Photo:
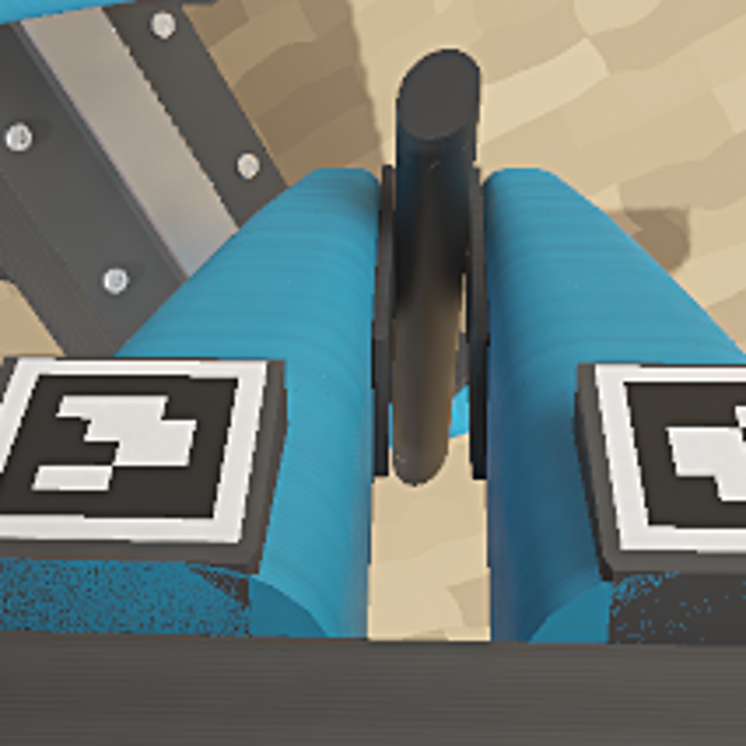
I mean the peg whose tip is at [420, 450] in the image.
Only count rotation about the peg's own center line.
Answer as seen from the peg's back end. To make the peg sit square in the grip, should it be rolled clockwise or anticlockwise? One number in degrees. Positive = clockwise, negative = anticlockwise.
-20
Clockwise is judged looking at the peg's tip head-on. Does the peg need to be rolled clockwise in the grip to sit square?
Yes
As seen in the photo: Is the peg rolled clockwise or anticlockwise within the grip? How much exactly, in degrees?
20° clockwise
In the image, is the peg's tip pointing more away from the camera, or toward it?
Away
